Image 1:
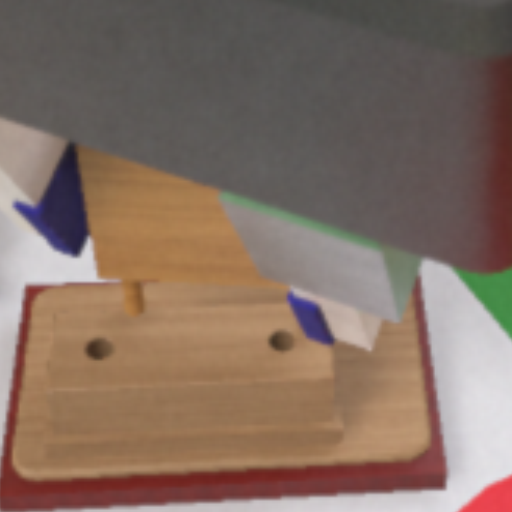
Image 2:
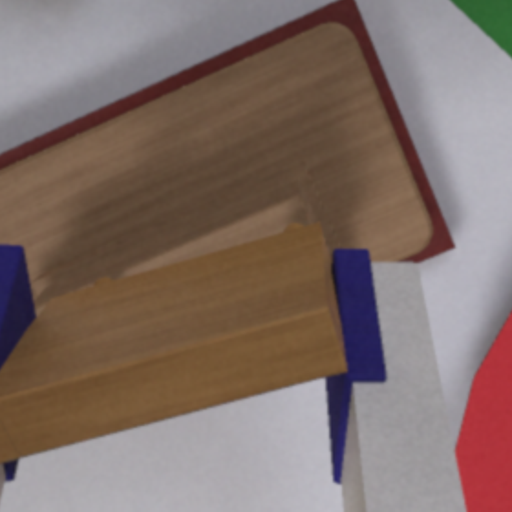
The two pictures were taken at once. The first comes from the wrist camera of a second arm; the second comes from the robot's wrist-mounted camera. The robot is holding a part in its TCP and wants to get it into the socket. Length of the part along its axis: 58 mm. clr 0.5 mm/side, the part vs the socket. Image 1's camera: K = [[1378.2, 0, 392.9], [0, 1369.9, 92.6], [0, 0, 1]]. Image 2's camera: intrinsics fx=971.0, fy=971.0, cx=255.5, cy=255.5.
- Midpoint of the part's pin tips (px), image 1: (224, 314)
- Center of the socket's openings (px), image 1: (191, 344)
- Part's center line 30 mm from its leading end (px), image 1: (217, 213)
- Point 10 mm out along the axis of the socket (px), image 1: (189, 312)
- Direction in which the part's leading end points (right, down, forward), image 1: [-0.04, 0.75, 0.67]
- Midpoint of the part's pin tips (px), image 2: (199, 261)
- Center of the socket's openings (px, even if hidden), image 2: (182, 300)
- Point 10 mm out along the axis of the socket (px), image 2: (175, 318)
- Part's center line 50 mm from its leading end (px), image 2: (163, 364)
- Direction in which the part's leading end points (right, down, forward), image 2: [0.04, -0.27, 0.96]
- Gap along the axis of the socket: 2 mm
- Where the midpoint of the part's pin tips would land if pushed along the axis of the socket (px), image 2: (200, 258)
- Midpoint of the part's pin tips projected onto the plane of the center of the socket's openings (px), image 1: (224, 319)
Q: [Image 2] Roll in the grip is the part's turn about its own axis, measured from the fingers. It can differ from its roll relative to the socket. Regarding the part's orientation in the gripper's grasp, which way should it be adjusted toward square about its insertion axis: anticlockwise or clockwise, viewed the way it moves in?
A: Clockwise
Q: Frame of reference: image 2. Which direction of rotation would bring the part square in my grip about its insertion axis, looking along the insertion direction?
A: Clockwise
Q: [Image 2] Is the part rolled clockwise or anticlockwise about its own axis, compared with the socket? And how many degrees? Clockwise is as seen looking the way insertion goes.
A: Clockwise, 7°
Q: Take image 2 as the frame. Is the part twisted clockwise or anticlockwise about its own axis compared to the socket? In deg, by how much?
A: Clockwise, 7°
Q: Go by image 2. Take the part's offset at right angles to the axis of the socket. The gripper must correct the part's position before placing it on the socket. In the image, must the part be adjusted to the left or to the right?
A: To the left
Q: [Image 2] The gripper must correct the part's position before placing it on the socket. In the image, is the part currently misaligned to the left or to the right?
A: To the right
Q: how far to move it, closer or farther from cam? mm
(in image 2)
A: farther, 9 mm
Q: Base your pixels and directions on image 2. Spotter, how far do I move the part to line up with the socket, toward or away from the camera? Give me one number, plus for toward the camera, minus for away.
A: -9 mm
